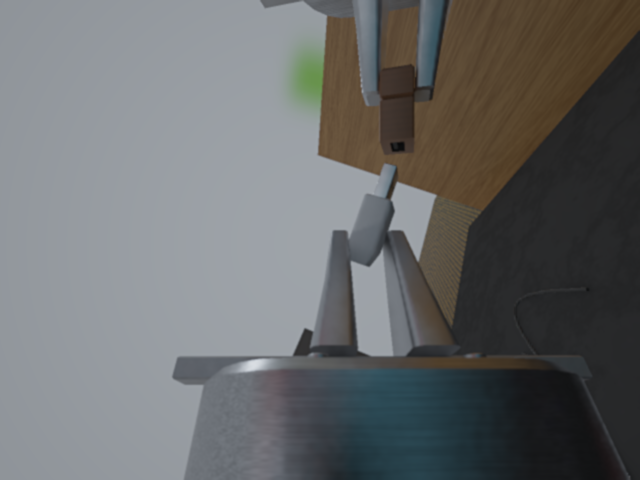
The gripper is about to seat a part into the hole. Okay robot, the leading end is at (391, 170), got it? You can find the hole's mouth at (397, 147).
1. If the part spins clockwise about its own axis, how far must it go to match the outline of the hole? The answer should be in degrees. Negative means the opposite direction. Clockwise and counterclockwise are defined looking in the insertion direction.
2

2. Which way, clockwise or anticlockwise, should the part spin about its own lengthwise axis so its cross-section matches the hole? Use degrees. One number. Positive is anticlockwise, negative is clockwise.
-2

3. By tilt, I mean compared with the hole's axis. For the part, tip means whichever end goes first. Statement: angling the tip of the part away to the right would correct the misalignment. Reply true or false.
false

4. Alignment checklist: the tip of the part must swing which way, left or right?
left

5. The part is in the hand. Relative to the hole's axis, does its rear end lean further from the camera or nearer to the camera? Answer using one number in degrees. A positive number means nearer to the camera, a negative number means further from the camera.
7

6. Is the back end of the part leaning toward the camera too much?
Yes

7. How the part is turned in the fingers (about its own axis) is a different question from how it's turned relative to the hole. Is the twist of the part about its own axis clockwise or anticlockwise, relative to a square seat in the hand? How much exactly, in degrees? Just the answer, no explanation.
18° anticlockwise

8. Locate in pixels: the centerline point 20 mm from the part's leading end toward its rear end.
(373, 223)

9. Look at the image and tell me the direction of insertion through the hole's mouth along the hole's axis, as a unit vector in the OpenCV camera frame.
[0.00, -1.00, -0.03]

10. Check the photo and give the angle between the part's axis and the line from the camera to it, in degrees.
72

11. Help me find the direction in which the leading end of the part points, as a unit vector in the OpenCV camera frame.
[0.33, -0.94, 0.01]

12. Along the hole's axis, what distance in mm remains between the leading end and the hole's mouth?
8.0 mm

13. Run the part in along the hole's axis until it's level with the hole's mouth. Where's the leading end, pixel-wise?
(392, 147)
